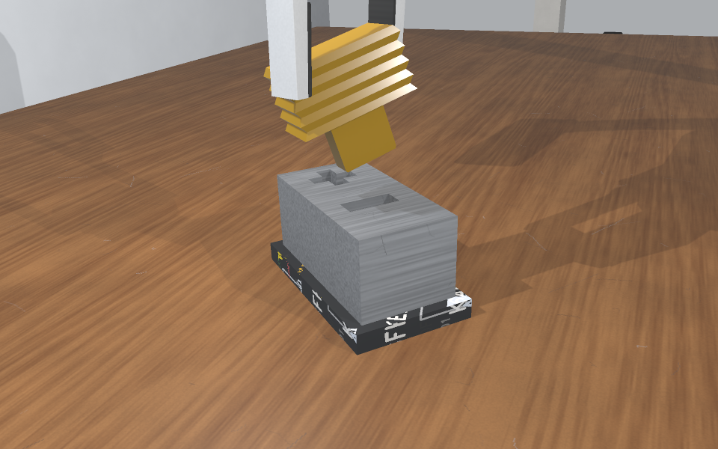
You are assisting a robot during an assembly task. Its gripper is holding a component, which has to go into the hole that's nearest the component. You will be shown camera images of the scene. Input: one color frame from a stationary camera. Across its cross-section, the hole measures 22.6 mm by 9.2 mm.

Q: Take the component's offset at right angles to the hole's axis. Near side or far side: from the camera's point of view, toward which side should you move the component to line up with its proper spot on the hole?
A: Far side

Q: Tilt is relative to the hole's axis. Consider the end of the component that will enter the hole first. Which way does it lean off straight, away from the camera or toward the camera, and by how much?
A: Away from the camera, 4°

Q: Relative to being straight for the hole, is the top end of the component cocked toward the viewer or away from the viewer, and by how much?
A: Toward the viewer, 4°

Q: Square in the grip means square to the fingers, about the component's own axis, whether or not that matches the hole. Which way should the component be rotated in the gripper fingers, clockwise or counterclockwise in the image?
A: Counterclockwise

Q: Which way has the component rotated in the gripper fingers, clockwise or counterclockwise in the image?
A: Clockwise

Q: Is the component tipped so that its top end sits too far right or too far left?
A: left

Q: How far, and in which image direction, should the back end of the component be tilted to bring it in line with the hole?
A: 16° to the right

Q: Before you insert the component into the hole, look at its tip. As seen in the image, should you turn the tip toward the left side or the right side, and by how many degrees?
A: The left side, 16 degrees
